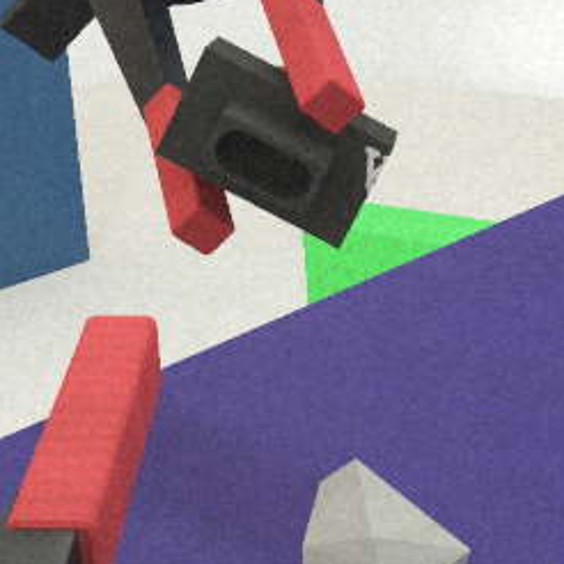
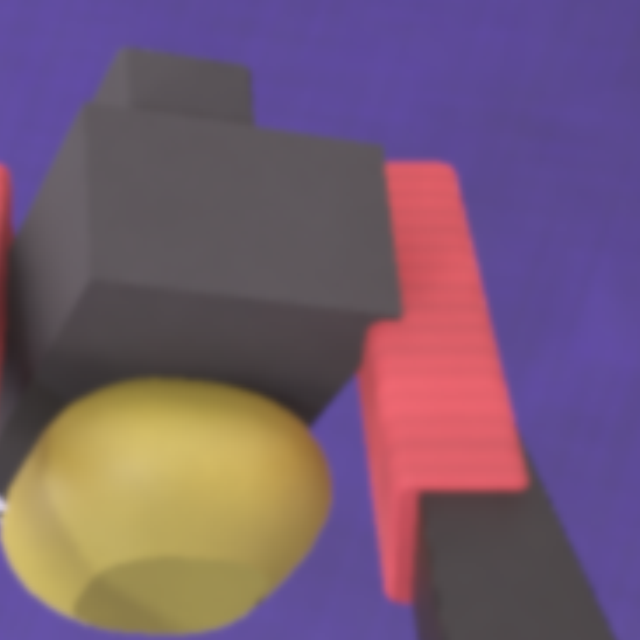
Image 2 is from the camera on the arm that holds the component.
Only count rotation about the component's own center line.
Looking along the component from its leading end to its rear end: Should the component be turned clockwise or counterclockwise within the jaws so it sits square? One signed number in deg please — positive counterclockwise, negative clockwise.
-18.4
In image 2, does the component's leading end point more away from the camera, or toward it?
Away
